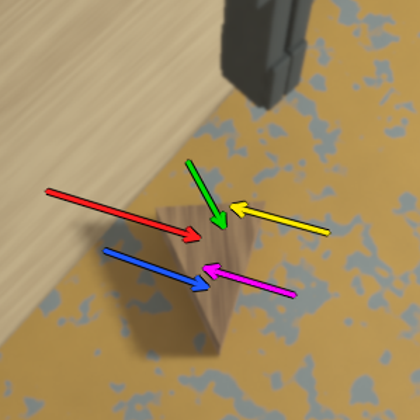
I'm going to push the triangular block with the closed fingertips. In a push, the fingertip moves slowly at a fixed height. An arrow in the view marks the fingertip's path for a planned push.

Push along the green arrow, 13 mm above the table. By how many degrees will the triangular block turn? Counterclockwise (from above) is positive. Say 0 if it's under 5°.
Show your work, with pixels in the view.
The push goes from (188, 162) to (223, 226).
In the view, it goes mostly down.
The center of mass is at (213, 258).
The push's line passes right of the center of mass.
Pushing down, right of the center of mass, turns it clockwise.
Answer: -16
